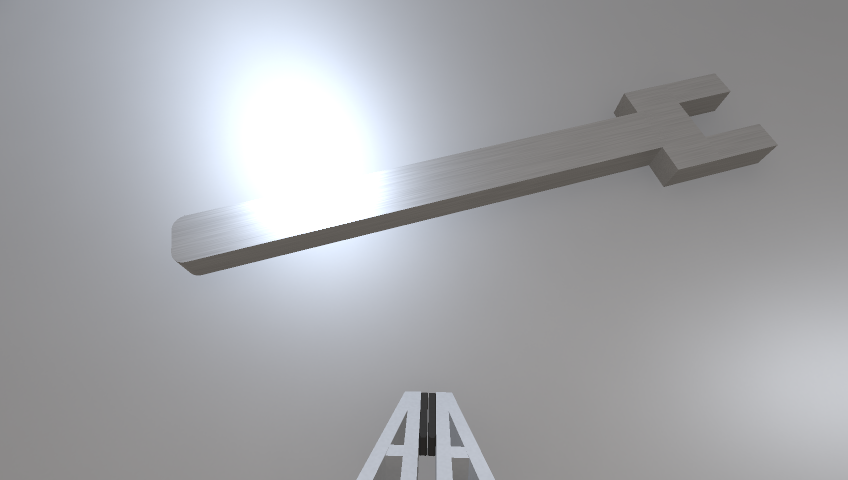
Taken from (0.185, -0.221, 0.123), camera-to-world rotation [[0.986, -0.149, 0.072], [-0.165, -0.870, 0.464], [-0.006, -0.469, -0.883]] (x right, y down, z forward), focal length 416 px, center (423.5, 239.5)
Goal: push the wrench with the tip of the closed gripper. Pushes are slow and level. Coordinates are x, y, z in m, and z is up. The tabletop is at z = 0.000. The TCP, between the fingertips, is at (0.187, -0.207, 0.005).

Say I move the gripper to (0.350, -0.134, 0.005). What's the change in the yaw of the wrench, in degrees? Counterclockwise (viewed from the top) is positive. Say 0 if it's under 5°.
0

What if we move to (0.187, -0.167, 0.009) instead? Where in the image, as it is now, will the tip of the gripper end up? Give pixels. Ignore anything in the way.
(405, 260)

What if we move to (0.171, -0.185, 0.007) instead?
(356, 328)

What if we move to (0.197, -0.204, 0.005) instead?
(462, 384)
